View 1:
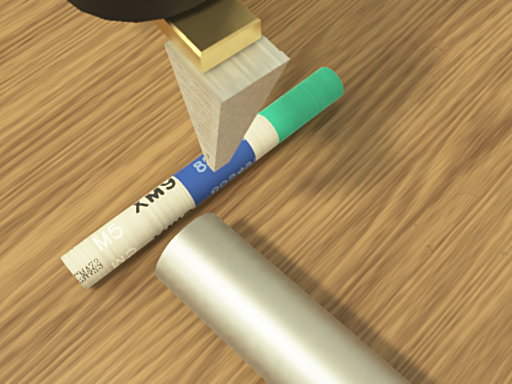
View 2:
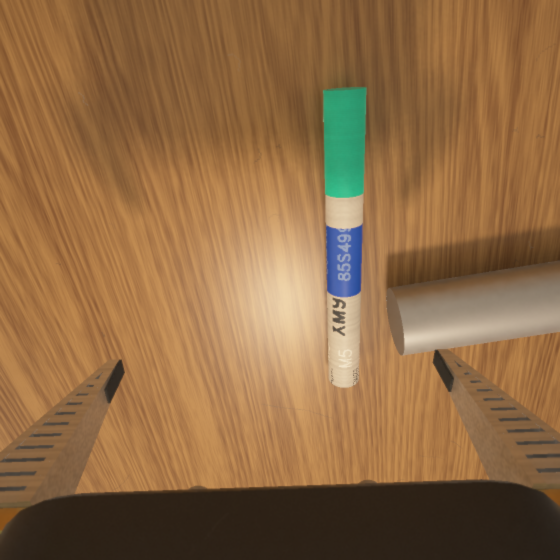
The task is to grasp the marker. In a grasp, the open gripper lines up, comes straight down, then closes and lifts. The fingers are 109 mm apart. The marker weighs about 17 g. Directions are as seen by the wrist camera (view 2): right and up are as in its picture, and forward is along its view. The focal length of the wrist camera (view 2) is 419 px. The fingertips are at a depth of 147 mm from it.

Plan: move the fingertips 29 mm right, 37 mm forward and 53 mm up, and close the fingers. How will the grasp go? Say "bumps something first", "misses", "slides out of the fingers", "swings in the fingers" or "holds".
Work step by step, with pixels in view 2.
Open fingertips: (220, 227) and (467, 219)
Their height above the table: 7 mm
Way in: clear.
The fingers overlap it by 9 mm from their tips.
Width at the pads: 15 mm
Once gripped, the pads press on it head-on.
Weight: about 17 g
Center of mass: (344, 256), 16 mm horizontally from the middle of where it's gripped
The pads can hold that.
Answer: holds

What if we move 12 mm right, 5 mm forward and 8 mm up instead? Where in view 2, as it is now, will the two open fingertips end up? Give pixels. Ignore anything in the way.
(162, 341) and (461, 331)

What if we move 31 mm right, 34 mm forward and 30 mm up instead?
(225, 280) and (476, 272)

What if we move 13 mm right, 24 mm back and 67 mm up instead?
(136, 155) and (506, 145)

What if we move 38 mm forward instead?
(155, 348) and (402, 340)

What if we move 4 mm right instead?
(134, 365) and (444, 355)

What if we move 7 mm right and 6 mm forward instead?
(147, 362) and (446, 353)
